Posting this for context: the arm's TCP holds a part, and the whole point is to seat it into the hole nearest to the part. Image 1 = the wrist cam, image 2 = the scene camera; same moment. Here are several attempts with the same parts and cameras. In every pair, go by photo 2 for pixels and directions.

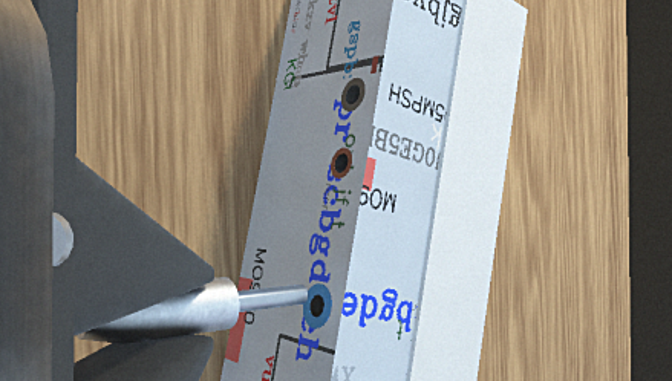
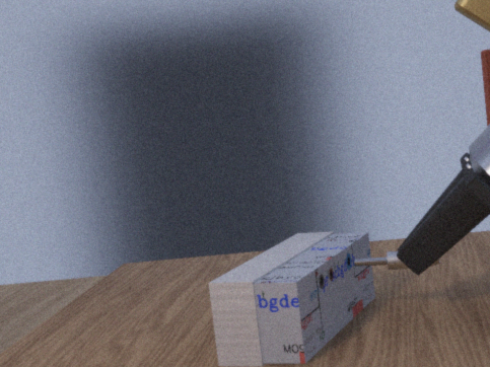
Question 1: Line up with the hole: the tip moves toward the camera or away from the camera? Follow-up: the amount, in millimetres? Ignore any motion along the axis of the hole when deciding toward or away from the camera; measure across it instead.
1.8 mm away
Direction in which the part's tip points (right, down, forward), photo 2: [-0.98, 0.08, 0.18]
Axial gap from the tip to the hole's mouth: 3.4 mm

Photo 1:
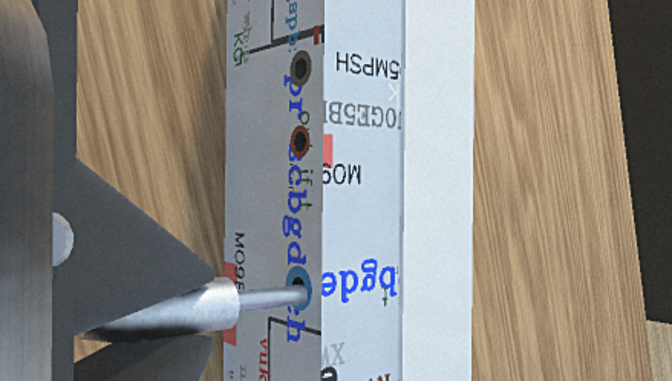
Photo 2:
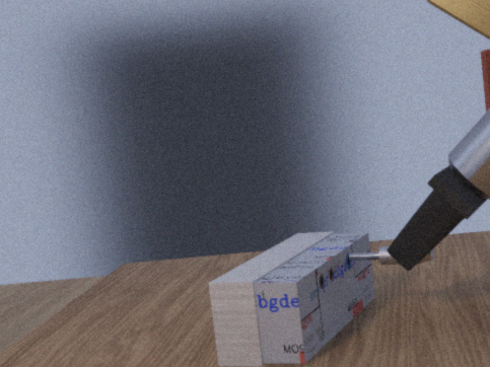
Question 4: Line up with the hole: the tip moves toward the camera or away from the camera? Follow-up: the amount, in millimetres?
0.4 mm toward
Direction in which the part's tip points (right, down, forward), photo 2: [-0.92, 0.07, 0.38]
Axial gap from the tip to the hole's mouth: 0.1 mm

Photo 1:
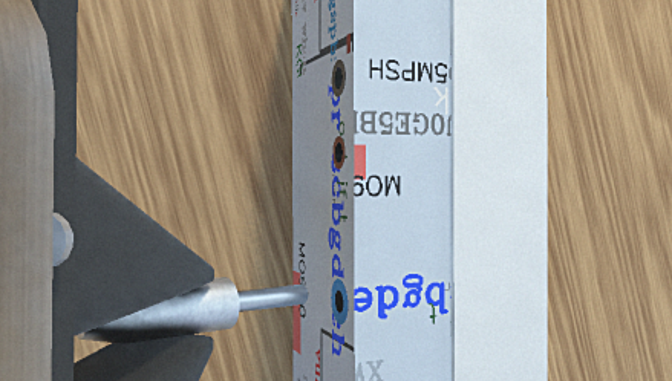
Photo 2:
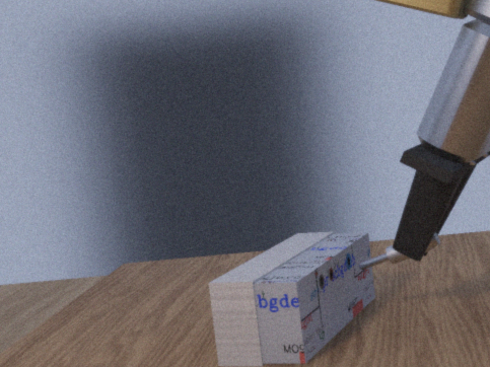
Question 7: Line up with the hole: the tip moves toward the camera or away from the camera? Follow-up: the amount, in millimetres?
0.9 mm away
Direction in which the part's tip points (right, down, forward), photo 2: [-0.84, 0.36, 0.40]
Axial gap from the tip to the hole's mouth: 6.5 mm

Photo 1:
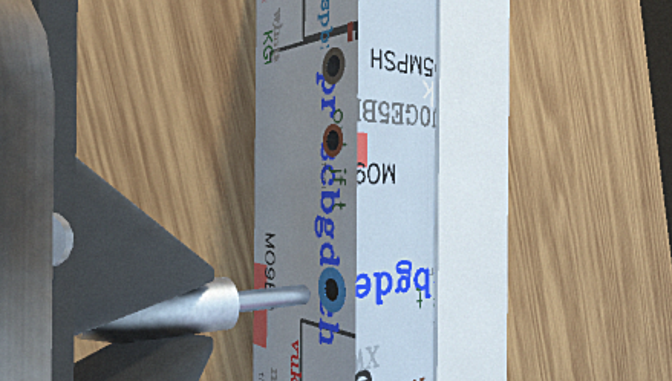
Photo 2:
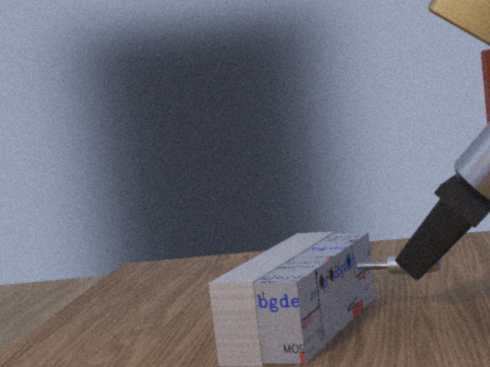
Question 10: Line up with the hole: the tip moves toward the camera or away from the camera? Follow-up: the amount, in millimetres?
1.6 mm toward
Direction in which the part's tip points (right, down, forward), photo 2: [-0.92, 0.07, 0.38]
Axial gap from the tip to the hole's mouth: 4.1 mm

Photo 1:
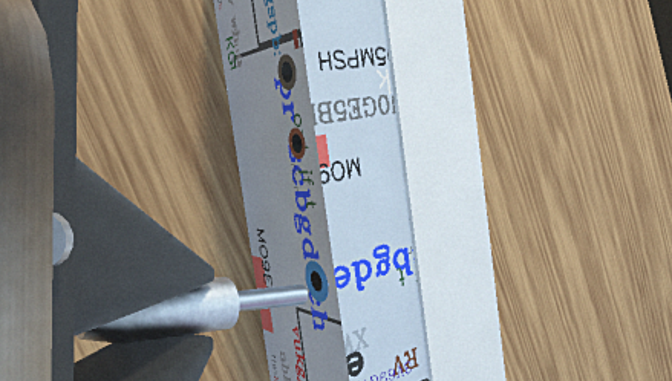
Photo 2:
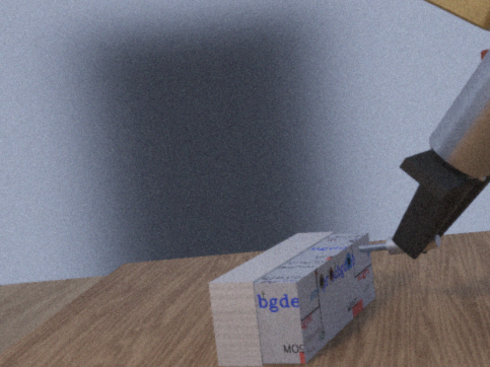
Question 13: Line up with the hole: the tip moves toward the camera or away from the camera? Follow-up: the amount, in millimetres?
1.3 mm away
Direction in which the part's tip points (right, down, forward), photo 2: [-0.83, 0.14, 0.54]
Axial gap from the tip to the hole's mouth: 7.0 mm
